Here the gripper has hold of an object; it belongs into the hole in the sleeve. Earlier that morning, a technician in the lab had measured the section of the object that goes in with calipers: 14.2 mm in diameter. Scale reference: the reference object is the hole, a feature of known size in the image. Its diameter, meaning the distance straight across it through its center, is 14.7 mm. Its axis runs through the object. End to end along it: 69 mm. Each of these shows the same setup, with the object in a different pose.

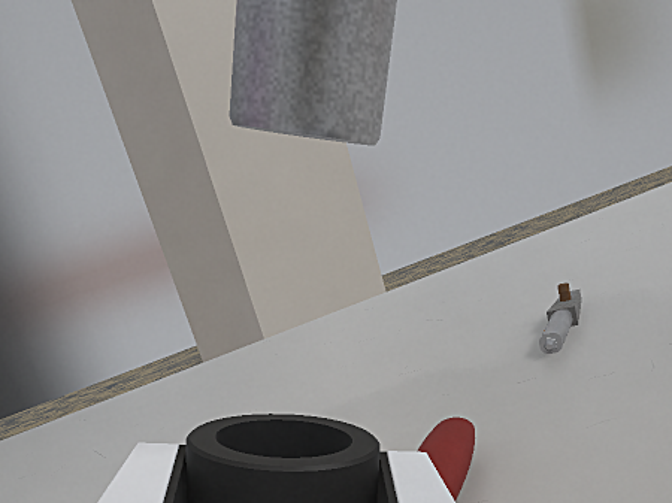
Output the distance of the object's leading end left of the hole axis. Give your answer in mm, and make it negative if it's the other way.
-1.3
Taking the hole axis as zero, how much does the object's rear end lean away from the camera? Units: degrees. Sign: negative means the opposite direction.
-1
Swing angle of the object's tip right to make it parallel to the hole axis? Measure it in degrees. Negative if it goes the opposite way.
4
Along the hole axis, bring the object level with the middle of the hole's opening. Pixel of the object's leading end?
(296, 440)

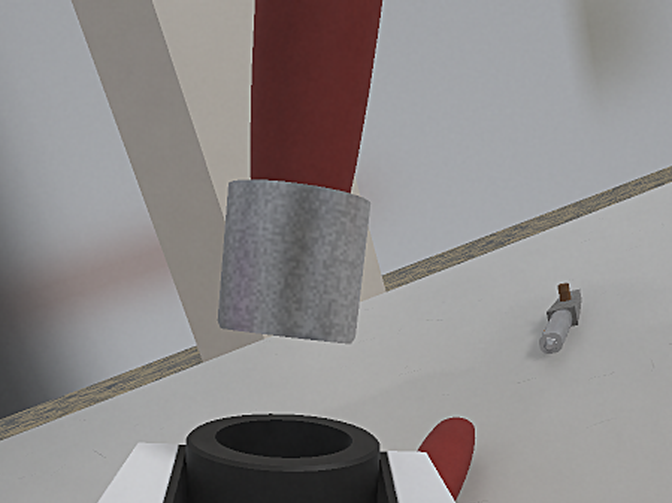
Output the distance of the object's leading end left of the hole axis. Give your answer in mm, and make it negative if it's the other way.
0.0
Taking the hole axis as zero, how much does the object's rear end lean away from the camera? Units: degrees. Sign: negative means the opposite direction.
9
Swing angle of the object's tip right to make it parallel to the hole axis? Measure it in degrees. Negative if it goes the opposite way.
4
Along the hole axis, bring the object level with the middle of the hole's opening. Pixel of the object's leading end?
(284, 437)

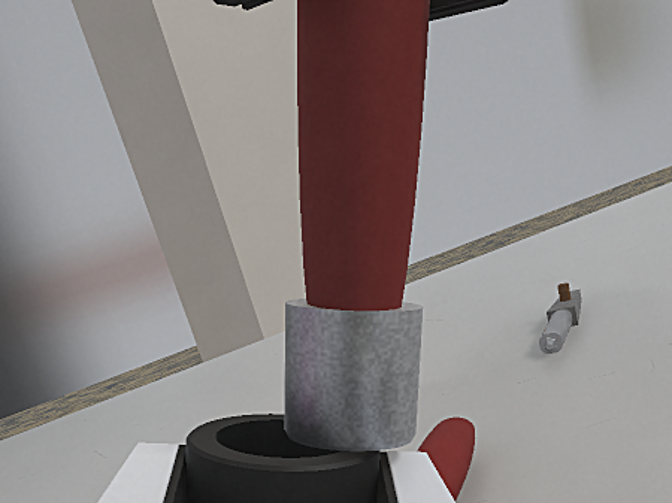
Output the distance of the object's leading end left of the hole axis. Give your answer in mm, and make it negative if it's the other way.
-7.1
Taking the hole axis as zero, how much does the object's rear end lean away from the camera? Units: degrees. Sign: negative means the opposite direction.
3
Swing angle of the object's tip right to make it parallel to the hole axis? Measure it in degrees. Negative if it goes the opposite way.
-1
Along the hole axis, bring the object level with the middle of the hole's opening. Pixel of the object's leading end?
(349, 439)

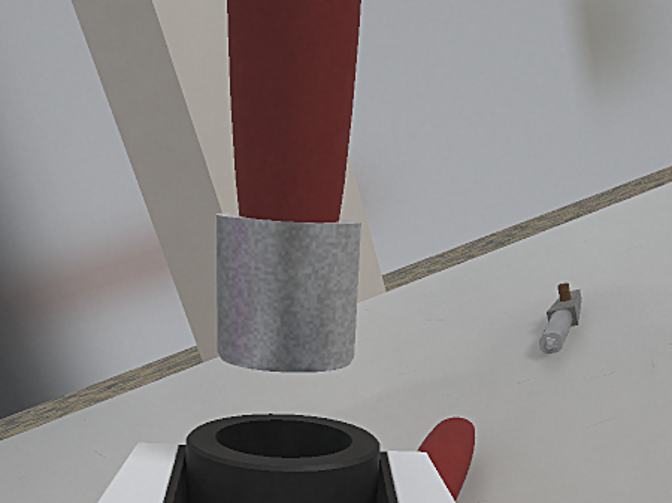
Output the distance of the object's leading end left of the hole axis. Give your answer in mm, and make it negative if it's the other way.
0.0
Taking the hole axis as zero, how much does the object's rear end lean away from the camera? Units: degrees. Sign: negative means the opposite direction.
0
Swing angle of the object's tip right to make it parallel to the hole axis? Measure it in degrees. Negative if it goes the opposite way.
0
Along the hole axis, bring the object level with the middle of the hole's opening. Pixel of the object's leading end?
(284, 437)

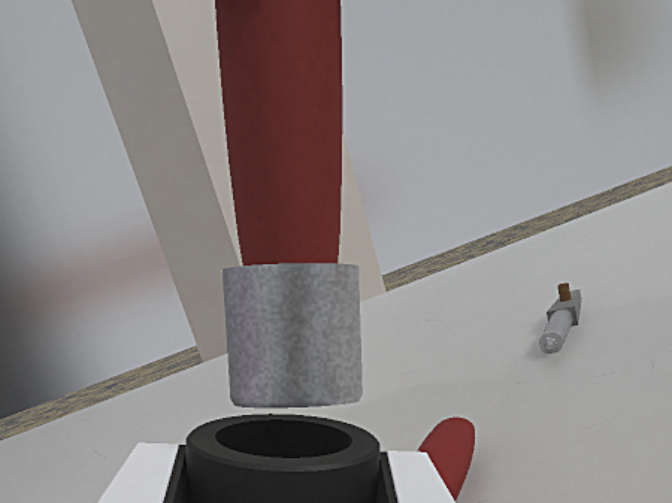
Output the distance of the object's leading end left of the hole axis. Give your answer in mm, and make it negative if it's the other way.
-1.3
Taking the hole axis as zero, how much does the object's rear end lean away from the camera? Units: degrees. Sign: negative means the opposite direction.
9
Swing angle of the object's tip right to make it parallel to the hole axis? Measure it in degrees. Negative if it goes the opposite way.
-4
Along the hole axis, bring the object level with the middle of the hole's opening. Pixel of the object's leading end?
(296, 434)

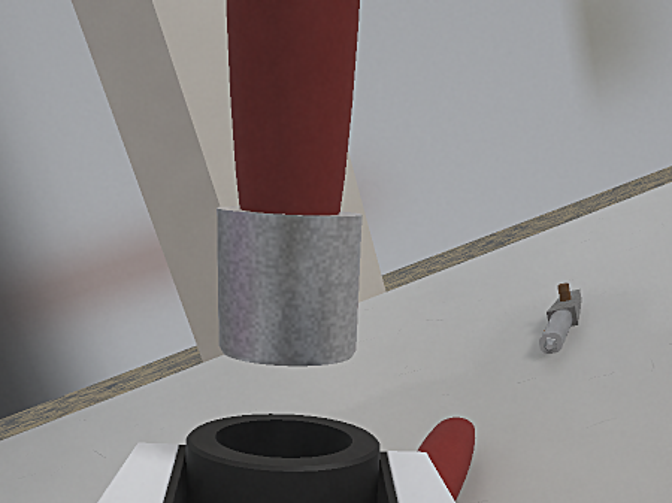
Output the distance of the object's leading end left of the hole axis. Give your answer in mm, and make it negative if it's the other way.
-0.2
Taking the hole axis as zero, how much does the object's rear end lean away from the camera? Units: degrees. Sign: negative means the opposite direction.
0
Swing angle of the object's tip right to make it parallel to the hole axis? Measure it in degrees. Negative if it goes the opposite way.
0
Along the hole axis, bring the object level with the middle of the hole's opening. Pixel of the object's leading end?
(285, 437)
